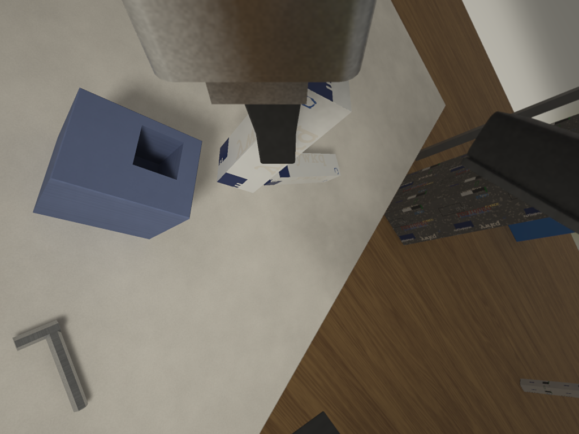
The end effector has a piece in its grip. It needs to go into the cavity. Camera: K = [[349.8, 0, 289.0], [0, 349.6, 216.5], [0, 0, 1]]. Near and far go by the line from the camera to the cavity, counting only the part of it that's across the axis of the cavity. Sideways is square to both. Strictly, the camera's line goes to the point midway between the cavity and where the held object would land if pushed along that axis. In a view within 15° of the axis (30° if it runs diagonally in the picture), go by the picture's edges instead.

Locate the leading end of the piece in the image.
[236, 170]
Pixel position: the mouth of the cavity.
[159, 152]
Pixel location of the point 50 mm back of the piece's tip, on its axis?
[289, 118]
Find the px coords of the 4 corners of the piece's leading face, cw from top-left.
[220, 147], [254, 160], [253, 193], [216, 182]
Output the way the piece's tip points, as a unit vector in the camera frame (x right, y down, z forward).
[-0.56, 0.34, 0.75]
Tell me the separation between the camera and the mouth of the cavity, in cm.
18.6 cm
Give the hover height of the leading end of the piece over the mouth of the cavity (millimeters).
11 mm
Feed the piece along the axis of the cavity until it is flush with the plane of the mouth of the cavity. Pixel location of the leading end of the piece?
[225, 177]
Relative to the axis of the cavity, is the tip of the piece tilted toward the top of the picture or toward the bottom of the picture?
Down
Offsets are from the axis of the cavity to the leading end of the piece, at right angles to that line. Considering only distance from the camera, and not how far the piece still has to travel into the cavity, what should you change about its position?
Move it closer to the camera
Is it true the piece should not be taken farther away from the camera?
Yes
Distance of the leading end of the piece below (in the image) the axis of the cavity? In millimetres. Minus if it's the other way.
29
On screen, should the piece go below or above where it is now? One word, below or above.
above
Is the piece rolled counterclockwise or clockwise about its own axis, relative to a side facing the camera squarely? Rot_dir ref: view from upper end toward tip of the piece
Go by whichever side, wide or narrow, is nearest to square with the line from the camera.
Counterclockwise
